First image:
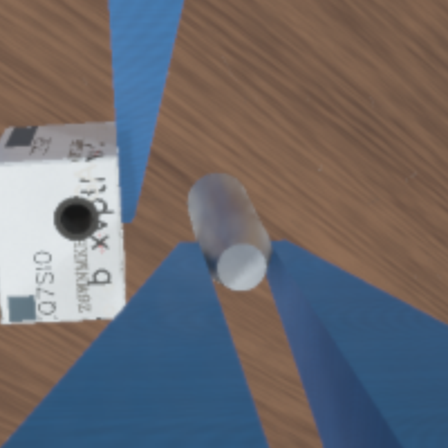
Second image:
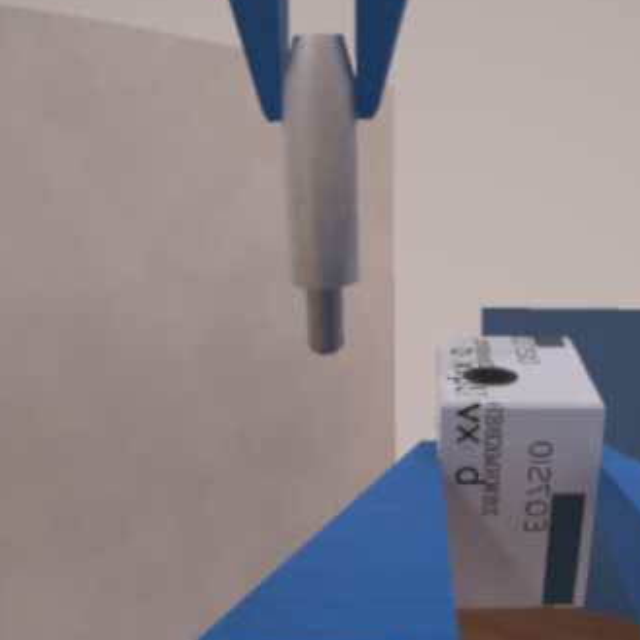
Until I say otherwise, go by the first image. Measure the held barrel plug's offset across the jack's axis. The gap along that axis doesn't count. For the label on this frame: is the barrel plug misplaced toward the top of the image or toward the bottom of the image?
Top

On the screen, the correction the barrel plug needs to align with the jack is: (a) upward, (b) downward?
(b) downward

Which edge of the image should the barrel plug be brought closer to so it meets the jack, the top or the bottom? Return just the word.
bottom

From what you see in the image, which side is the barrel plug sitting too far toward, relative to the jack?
The right

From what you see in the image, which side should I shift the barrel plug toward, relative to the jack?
The left
